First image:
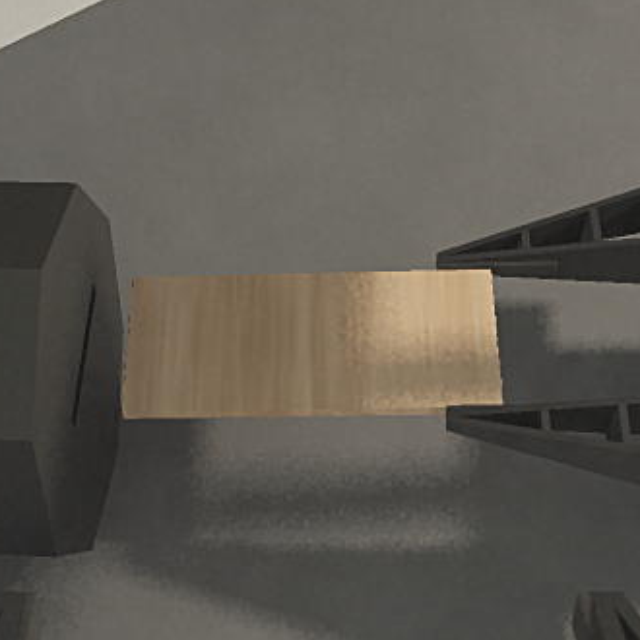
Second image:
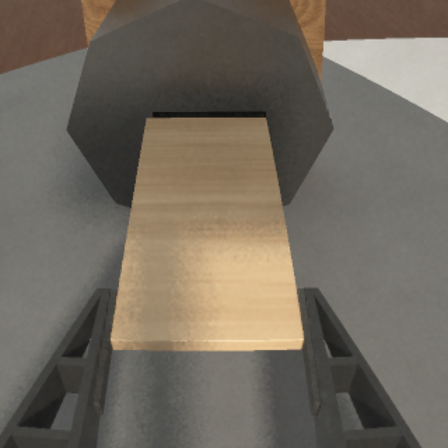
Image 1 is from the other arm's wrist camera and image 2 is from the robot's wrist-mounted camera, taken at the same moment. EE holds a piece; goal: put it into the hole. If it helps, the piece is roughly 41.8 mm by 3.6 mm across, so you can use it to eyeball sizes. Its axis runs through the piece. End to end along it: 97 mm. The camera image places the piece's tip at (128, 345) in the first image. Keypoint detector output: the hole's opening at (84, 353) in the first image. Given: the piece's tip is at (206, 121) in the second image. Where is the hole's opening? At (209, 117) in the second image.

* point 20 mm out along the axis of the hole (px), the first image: (157, 355)
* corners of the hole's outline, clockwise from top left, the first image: (93, 281), (96, 291), (74, 428), (71, 420)
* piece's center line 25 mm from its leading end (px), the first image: (221, 344)
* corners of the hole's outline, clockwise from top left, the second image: (152, 112), (266, 111), (266, 122), (153, 122)
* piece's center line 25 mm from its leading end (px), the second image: (206, 161)
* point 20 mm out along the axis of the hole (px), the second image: (206, 145)
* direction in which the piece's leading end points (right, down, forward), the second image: [0.03, -0.63, 0.78]
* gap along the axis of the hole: 13.0 mm
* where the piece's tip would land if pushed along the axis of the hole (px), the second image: (208, 104)
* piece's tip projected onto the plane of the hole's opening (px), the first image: (80, 344)
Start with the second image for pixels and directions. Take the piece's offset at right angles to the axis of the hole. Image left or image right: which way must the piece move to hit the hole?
Image right
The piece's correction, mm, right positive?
1.0 mm
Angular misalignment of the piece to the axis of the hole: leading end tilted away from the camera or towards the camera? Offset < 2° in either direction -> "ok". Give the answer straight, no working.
ok
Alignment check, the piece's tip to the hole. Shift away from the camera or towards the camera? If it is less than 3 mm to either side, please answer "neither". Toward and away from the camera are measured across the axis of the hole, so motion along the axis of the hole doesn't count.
away
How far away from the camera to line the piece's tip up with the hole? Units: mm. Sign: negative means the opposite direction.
5.4
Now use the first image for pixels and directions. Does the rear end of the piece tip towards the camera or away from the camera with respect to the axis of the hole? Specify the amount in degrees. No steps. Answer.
1.4° away
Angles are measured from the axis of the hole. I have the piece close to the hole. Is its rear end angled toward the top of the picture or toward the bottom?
Top
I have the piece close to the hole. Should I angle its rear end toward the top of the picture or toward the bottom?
Bottom
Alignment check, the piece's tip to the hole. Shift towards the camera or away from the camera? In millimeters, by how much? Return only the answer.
4.9 mm away
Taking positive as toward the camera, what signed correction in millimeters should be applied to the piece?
-4.9 mm
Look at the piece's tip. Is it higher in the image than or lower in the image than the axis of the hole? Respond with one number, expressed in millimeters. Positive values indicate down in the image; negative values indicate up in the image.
-2.3
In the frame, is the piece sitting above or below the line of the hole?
Above
